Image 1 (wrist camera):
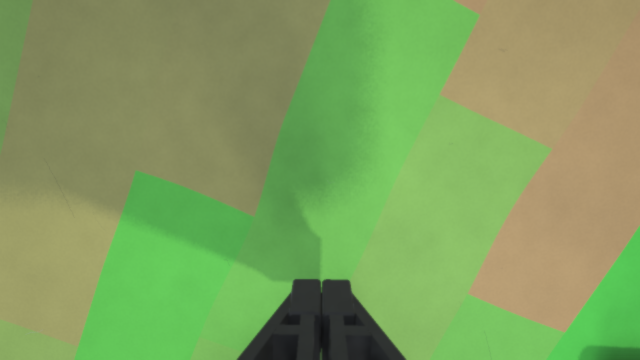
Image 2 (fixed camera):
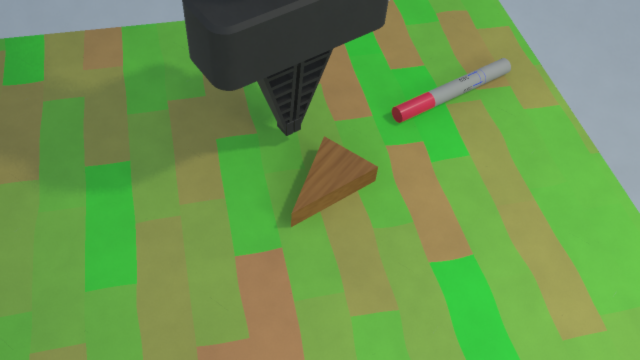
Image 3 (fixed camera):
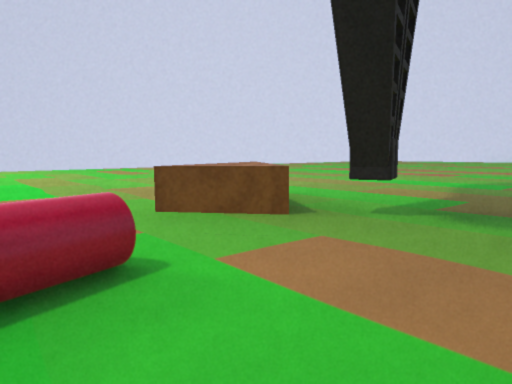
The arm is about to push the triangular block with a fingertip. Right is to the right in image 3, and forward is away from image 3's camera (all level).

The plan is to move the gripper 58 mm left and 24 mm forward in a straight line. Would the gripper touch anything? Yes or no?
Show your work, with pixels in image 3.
Path of the gripper's tip: [373, 178] to [232, 176]
Height above the table: 14 mm to 14 mm
After 27 mm, a finger hits the triangular block at [283, 165].
Answer: Yes
